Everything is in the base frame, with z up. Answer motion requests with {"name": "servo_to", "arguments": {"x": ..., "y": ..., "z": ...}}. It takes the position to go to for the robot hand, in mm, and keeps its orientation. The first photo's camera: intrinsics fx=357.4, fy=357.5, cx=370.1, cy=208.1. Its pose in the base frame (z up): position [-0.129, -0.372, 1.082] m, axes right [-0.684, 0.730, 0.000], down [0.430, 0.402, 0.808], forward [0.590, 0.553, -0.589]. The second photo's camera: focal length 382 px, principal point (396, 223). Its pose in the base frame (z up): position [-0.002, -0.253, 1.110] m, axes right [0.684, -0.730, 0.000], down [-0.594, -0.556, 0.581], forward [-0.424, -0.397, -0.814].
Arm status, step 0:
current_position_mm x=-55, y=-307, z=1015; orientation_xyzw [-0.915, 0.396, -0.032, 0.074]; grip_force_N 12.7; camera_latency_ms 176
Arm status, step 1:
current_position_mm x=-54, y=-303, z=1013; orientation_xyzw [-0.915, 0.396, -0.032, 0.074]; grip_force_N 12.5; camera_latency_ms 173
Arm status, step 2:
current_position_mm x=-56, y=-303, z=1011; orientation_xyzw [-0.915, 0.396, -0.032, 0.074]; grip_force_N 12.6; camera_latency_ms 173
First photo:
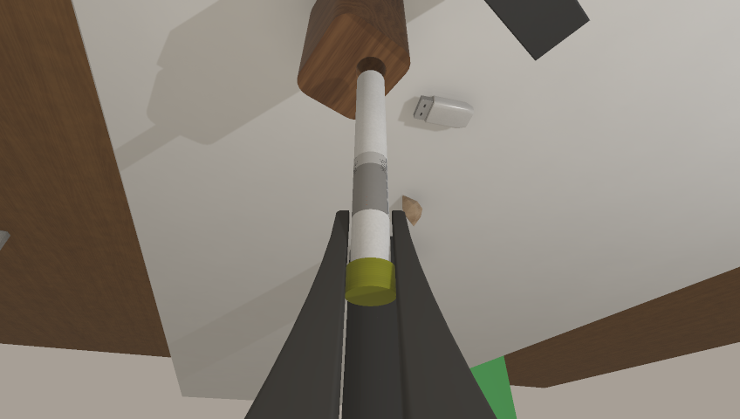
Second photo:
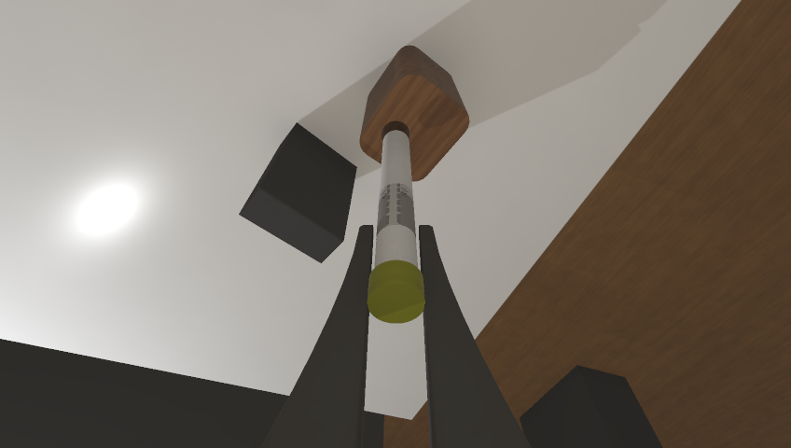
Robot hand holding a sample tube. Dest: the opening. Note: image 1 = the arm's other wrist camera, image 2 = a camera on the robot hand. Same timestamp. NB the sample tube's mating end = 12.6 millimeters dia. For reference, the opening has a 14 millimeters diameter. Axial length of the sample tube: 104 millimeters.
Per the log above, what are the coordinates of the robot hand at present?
x=-56, y=-303, z=1011
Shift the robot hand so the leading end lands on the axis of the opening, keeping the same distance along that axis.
{"name": "servo_to", "arguments": {"x": -56, "y": -303, "z": 1011}}
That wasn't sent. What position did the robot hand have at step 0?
x=-55, y=-307, z=1015
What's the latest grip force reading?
12.6 N
